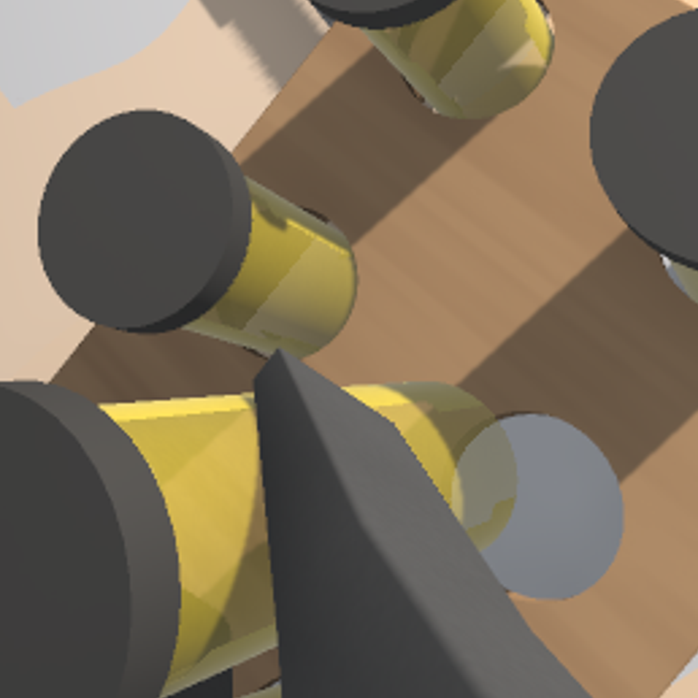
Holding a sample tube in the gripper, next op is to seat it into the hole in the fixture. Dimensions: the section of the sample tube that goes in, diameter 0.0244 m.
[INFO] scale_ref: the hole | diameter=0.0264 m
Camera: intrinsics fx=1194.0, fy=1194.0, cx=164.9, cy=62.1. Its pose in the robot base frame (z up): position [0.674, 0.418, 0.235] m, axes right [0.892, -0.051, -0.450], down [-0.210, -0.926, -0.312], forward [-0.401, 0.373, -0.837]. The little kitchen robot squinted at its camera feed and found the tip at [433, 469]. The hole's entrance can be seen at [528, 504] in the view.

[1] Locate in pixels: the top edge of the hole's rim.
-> [519, 411]

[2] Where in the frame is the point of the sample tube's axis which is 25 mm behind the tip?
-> [363, 486]

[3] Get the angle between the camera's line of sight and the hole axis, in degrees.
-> 11

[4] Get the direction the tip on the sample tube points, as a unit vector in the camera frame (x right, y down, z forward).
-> [0.53, 0.19, 0.82]

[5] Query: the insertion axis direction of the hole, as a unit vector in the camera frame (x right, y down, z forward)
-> [0.45, 0.31, 0.84]

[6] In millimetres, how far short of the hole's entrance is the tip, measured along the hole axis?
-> Unclear from nearly end-on: probably 10 to 30 mm. A look from the side would settle it.

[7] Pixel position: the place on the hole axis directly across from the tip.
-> [508, 504]

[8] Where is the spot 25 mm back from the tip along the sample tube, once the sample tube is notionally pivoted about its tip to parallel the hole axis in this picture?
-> [381, 463]

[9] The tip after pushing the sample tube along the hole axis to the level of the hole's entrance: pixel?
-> [458, 471]

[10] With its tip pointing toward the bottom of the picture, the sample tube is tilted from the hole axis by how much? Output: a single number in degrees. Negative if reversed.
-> -6

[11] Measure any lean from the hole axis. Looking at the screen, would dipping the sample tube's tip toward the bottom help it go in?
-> Yes

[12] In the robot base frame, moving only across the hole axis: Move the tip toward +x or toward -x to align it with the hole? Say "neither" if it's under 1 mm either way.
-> +x

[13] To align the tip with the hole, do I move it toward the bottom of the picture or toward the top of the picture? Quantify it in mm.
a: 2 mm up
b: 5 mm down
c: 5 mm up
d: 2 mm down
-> b

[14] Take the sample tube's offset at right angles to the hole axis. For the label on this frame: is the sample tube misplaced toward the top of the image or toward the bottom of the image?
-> Top

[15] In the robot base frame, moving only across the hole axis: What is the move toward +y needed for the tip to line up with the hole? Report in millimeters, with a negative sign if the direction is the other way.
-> -5

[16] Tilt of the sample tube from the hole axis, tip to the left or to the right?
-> Right

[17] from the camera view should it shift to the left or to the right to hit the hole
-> to the right

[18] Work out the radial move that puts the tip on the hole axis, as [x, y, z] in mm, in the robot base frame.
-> [9.7, -5.3, 0.0]

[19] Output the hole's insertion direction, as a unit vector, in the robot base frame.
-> [0.00, 0.00, -1.00]
